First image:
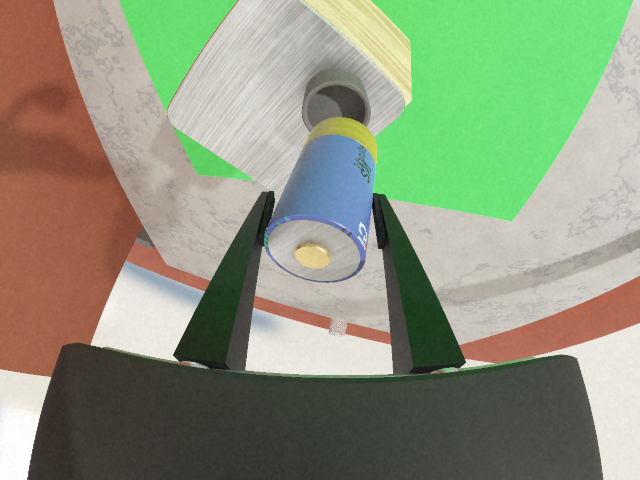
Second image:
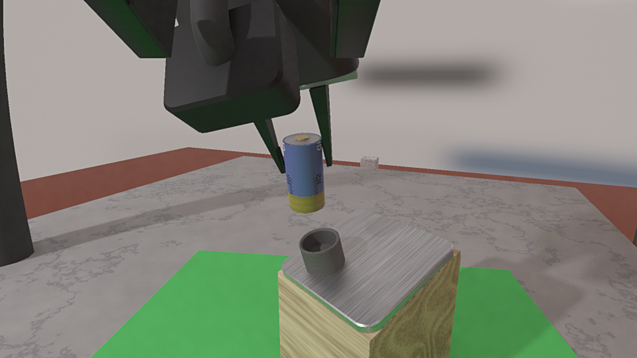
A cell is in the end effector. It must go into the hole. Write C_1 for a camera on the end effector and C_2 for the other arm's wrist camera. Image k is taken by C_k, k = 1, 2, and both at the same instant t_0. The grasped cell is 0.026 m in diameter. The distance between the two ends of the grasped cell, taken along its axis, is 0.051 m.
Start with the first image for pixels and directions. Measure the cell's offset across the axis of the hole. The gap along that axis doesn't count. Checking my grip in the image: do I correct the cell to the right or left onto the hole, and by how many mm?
Left, 1 mm
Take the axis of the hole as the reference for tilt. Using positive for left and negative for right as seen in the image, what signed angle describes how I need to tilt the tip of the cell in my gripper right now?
10°
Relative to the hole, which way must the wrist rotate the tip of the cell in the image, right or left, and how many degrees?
Left, 10 degrees
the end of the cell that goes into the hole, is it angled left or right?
right
